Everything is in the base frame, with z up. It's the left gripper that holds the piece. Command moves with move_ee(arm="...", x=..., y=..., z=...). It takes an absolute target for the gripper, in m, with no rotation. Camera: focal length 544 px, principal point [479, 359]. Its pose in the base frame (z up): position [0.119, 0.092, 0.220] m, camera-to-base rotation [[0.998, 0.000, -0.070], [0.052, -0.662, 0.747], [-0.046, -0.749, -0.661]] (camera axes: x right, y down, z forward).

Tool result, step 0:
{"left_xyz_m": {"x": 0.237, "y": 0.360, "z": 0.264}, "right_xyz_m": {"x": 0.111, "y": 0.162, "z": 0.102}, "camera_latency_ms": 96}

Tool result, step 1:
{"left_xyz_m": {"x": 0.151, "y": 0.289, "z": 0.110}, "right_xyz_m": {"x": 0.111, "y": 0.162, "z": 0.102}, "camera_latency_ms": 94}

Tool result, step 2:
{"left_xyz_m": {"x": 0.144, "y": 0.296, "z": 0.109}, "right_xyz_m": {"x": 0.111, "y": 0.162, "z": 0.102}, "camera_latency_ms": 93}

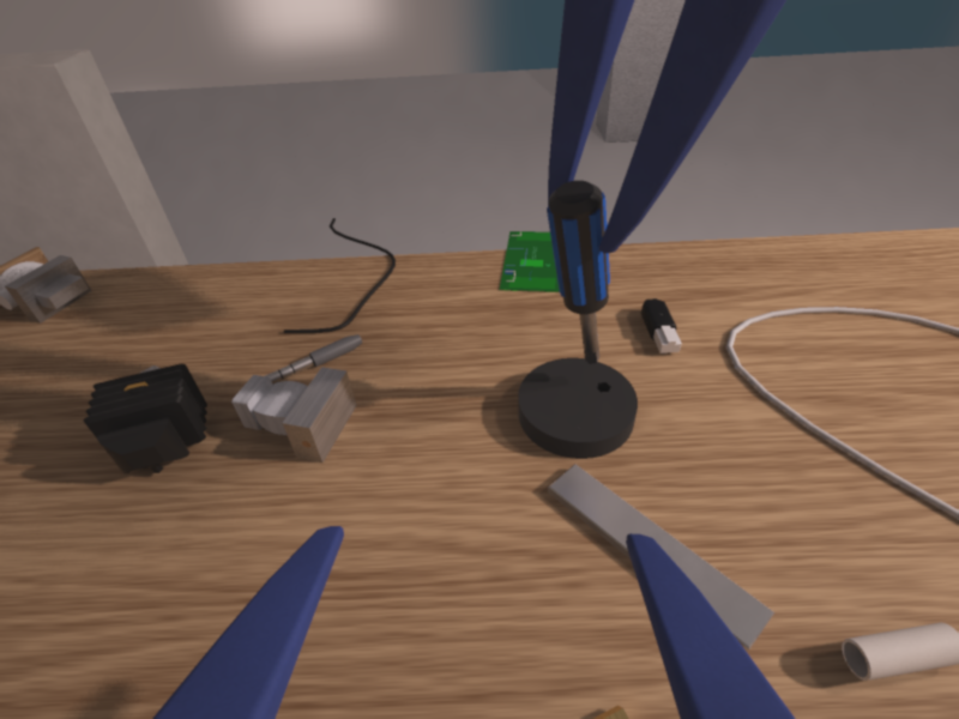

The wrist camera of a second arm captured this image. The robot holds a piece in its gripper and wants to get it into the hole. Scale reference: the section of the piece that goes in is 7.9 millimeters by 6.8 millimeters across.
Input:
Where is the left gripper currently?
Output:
{"x": 0.144, "y": 0.296, "z": 0.109}
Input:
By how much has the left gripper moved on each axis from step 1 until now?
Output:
{"x": -0.007, "y": 0.007, "z": -0.001}
